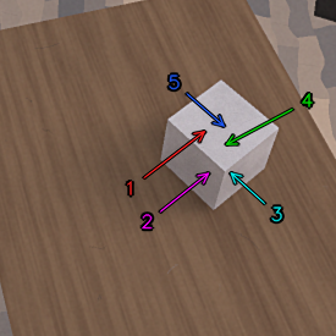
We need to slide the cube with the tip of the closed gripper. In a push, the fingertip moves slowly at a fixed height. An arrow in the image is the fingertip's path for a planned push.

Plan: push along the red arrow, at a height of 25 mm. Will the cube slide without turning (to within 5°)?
No.
